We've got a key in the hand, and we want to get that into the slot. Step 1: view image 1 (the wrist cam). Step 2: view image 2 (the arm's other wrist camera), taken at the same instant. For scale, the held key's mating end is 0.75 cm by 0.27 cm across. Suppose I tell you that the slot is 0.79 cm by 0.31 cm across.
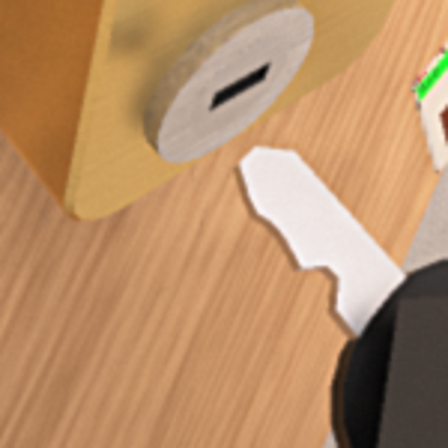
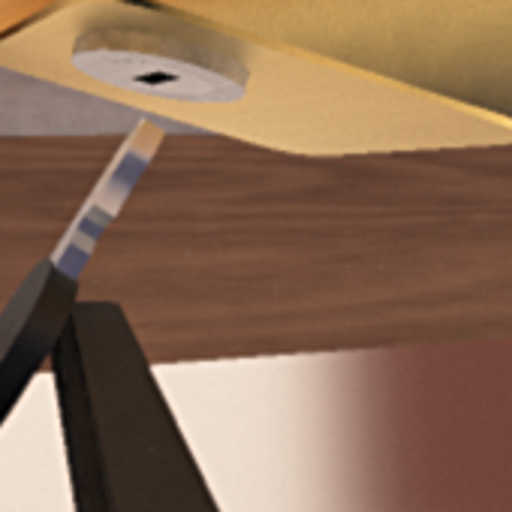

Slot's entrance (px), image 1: (240, 85)
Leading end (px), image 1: (244, 157)
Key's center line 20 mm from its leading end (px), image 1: (380, 312)
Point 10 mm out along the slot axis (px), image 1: (303, 151)
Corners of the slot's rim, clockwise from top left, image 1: (214, 92), (271, 60), (264, 79), (208, 111)
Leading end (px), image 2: (153, 125)
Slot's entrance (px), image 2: (155, 78)
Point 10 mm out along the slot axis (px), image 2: (137, 158)
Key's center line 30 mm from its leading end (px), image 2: (12, 347)
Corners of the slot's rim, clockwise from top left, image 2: (130, 78), (159, 70), (182, 77), (152, 85)
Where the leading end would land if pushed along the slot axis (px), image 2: (165, 70)
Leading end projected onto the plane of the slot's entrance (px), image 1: (202, 112)
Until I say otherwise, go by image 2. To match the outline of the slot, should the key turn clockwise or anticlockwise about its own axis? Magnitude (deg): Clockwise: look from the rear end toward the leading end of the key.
Clockwise, 13°
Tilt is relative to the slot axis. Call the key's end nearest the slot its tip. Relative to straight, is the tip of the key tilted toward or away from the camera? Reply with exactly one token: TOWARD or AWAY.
TOWARD
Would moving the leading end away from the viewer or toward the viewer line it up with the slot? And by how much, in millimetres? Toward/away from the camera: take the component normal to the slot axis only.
Away, 4.8 mm
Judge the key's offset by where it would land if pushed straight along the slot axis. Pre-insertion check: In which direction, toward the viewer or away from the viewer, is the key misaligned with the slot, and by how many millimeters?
Toward the viewer, 4.8 mm
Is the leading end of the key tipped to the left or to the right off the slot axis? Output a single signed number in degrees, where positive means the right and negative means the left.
19
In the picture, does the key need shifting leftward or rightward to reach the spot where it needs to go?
It needs shifting leftward.
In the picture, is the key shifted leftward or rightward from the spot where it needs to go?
It's shifted rightward.
